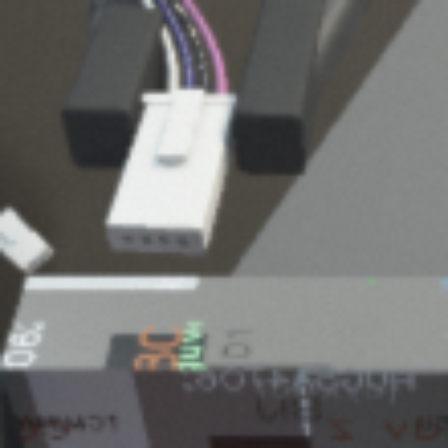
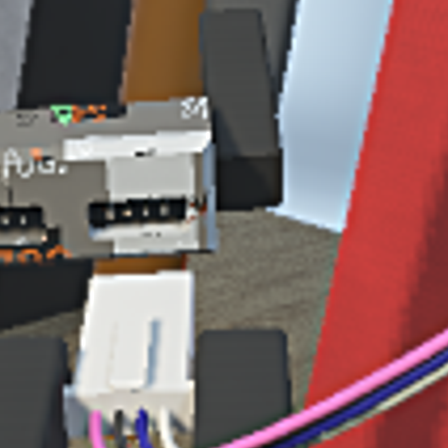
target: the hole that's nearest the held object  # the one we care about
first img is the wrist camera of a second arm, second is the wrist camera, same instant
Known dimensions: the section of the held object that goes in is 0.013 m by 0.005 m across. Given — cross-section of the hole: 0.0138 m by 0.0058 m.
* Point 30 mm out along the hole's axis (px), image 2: (138, 325)
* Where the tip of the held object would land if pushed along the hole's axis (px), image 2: (142, 227)
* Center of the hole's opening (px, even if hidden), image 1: (137, 331)
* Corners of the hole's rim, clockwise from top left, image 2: (85, 202), (185, 195), (187, 233), (89, 239)
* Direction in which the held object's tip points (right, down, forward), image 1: [-0.07, 0.70, -0.71]
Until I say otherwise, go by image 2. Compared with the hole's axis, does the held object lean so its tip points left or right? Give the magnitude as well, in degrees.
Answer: 3 degrees right
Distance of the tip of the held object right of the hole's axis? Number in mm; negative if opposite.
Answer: 0.8
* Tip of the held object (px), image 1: (155, 240)
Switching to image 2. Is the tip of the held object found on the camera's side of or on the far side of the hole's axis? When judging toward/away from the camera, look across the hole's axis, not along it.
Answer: Far side
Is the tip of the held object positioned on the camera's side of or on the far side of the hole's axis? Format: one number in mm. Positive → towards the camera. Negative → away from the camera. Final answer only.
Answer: -1.4
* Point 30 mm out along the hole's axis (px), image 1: (171, 178)
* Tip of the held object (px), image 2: (143, 290)
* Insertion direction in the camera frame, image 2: [-0.03, -0.48, 0.88]
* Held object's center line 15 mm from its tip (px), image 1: (176, 169)
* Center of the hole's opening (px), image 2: (137, 217)
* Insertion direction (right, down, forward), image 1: [-0.01, 0.69, -0.72]
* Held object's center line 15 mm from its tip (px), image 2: (137, 349)
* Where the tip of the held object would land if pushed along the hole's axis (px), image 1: (133, 339)
